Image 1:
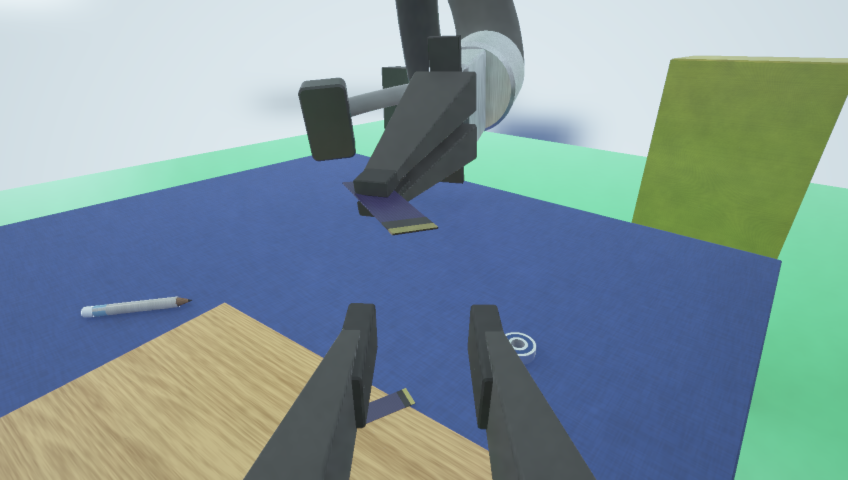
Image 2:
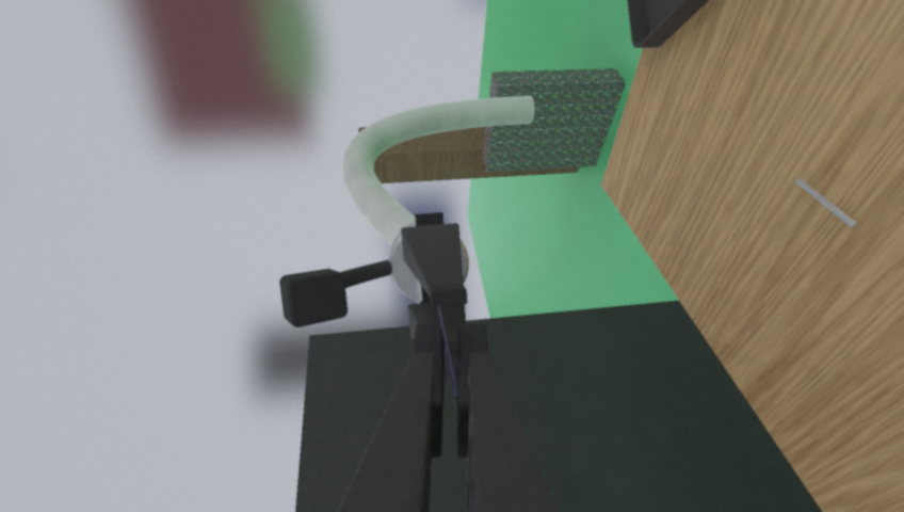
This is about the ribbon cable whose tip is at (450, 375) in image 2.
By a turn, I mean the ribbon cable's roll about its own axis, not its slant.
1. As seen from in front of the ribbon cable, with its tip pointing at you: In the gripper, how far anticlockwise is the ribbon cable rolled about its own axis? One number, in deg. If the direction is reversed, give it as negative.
-13

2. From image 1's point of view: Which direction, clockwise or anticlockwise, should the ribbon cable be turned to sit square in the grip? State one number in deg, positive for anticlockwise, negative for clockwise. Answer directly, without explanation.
+13
